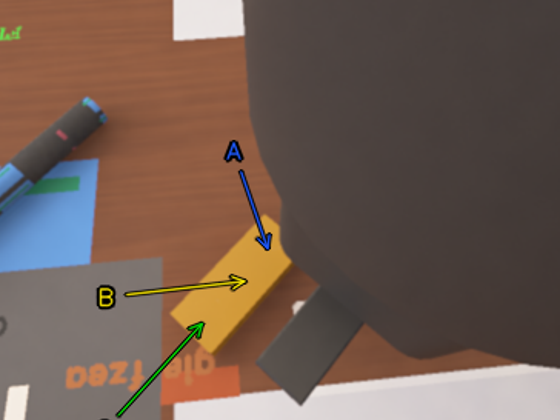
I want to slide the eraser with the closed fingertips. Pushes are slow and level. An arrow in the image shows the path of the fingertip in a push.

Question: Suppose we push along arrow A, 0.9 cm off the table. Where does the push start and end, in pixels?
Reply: From (241, 171) to (267, 248)

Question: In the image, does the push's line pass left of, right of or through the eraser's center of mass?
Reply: Right of it

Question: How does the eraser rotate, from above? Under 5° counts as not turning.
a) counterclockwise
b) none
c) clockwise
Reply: c
